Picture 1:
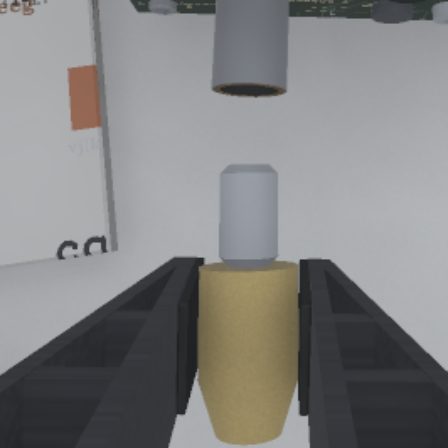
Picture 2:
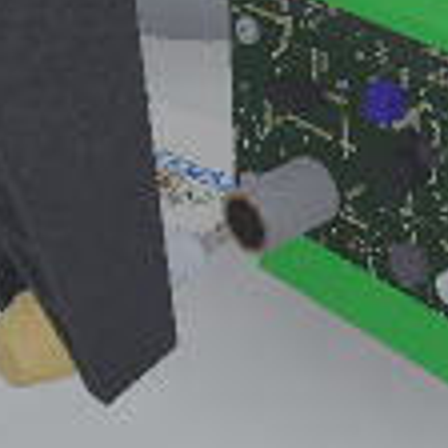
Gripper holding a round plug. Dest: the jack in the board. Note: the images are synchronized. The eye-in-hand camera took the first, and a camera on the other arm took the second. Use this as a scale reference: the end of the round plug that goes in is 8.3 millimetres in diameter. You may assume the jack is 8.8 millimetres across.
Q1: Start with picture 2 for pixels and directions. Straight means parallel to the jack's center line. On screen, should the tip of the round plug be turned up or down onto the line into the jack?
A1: down

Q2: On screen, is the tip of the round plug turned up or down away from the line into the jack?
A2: up

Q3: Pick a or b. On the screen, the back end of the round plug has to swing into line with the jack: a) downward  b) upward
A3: b

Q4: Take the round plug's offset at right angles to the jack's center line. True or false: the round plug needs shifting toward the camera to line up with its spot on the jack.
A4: False

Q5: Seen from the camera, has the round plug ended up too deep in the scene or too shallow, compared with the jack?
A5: Too shallow

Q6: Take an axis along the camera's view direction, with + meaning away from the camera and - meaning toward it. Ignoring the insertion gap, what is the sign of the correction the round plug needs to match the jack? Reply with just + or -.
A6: +
